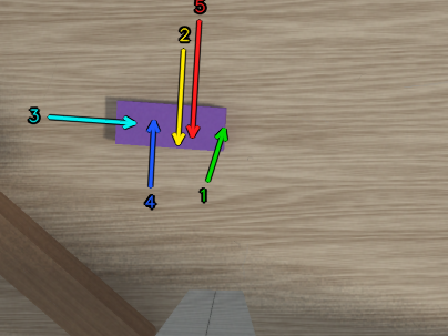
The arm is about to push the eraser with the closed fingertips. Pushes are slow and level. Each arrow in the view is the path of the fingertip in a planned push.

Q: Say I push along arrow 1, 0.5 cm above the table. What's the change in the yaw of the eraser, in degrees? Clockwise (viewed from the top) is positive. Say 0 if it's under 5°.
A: -29
